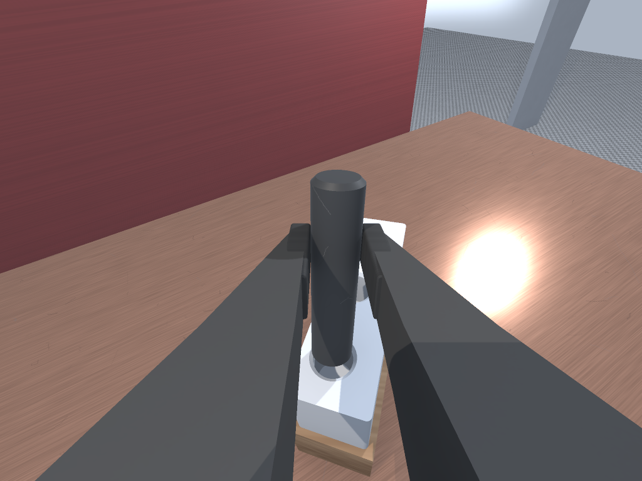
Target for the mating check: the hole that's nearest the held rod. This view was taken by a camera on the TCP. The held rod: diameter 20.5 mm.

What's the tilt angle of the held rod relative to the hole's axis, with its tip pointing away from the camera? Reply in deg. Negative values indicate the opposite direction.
-14

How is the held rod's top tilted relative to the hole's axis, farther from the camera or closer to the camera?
farther

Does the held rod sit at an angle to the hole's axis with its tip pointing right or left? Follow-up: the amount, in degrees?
left, 6°

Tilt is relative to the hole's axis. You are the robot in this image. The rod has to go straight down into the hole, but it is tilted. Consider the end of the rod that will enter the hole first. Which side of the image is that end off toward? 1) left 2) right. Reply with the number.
1

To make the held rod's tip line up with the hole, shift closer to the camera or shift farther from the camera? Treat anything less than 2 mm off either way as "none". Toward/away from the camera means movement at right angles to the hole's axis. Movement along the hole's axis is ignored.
none

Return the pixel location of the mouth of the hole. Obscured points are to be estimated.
(332,356)

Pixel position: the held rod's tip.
(331,352)

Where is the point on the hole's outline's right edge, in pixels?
(353,354)

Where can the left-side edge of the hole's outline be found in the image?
(312,358)

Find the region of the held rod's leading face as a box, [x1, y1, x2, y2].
[315, 339, 347, 365]

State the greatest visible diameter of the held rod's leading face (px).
32 px

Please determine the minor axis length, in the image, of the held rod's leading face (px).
26 px

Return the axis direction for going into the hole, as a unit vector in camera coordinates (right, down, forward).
[0.07, 0.72, 0.69]

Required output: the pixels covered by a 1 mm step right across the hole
1.9

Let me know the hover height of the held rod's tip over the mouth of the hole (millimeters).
3 mm

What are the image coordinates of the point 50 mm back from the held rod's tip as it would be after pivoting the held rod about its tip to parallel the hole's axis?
(325,293)
